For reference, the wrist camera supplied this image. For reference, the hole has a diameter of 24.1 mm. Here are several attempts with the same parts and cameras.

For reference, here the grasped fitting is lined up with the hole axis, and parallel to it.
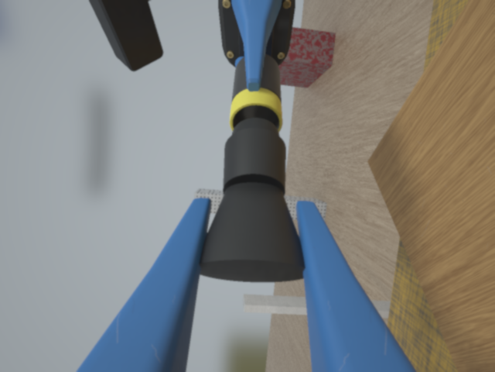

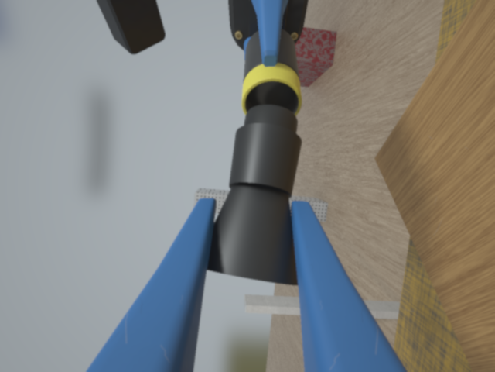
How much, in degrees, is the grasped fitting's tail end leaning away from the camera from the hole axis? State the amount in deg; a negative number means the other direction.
+20
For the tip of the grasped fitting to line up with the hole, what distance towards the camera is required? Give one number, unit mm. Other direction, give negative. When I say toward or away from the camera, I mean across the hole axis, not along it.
+2.3

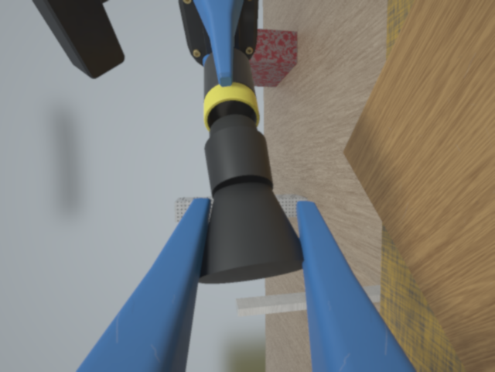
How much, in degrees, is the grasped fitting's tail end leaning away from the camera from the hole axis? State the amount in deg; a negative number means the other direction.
+5
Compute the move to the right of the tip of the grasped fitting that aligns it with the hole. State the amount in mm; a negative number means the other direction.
0.0
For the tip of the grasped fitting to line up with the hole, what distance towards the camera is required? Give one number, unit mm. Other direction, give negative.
+2.7

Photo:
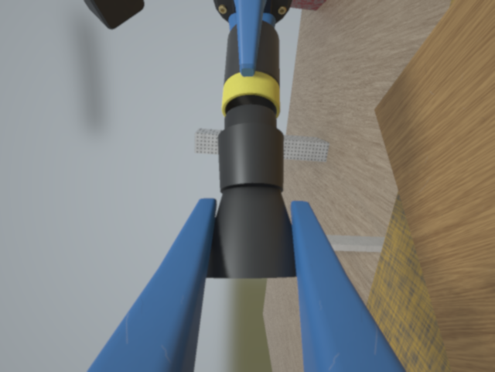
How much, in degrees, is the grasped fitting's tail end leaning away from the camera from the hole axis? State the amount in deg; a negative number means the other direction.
+6
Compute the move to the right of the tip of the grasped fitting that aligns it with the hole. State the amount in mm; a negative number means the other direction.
+0.1
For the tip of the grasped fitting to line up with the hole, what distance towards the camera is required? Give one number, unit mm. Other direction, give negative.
-2.3

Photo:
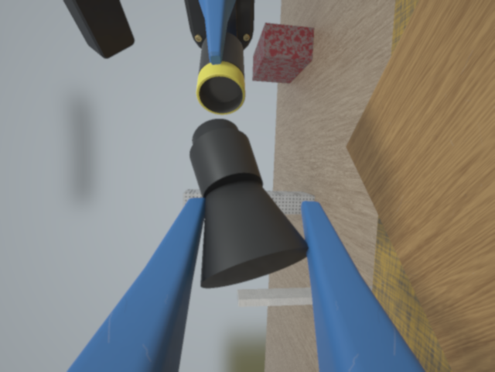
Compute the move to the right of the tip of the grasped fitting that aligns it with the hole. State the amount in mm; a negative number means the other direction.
+1.9
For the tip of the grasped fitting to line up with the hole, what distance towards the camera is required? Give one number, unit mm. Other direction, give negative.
+0.7
